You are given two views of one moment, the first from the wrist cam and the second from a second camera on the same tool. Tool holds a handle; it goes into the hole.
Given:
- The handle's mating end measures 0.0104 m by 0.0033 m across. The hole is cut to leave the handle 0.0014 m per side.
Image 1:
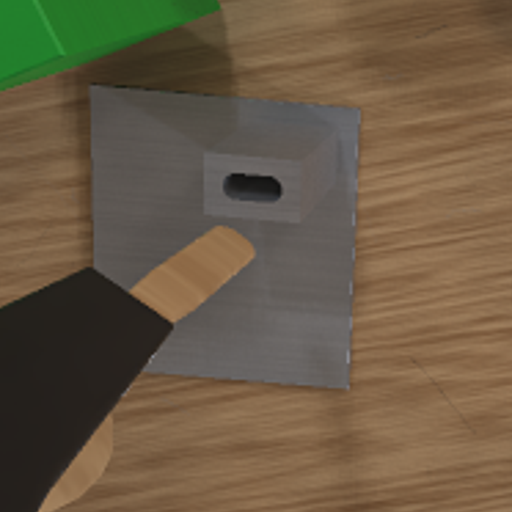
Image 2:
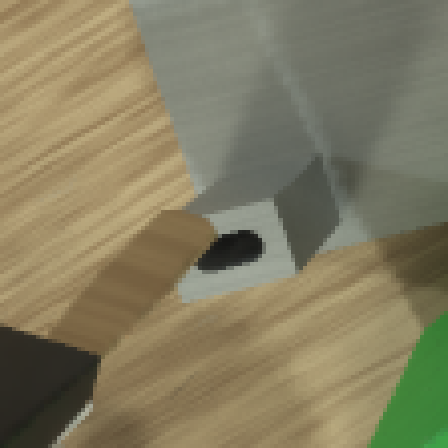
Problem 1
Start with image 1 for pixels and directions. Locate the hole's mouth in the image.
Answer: [252, 188]
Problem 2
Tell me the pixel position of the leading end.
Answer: [238, 239]
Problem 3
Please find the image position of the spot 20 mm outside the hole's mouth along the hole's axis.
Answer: [225, 211]
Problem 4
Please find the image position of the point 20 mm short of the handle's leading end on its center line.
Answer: [209, 262]
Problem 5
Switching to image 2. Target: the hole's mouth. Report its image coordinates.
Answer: [227, 251]
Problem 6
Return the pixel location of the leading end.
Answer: [192, 219]
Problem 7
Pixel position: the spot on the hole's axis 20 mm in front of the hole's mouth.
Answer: [193, 284]
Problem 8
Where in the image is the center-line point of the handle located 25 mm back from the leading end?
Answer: [146, 268]
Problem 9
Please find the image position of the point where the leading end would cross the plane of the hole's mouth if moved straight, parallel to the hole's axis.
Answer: [210, 204]
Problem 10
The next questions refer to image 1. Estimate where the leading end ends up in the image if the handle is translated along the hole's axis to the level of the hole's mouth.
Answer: [252, 225]
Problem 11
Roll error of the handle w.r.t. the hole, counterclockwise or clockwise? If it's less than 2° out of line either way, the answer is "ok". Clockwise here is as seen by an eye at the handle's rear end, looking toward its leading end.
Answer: clockwise
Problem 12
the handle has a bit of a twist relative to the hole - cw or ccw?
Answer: cw
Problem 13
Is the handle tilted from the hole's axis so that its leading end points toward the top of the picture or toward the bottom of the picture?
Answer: down
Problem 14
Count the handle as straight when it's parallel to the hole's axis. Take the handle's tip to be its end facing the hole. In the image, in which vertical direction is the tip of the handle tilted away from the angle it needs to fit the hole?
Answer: Down
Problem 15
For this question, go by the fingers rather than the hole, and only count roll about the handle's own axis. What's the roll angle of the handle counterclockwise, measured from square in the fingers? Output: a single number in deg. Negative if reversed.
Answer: 0
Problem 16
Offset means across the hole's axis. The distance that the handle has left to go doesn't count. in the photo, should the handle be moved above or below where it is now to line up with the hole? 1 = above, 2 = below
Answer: 1
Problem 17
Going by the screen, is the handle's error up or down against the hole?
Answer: The error is down on the screen.
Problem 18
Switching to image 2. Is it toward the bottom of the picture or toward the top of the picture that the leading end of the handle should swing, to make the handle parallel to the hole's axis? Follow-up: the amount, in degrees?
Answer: 3° down
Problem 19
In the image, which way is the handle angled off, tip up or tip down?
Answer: Tip up
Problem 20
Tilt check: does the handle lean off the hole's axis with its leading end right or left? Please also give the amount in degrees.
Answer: 1° left
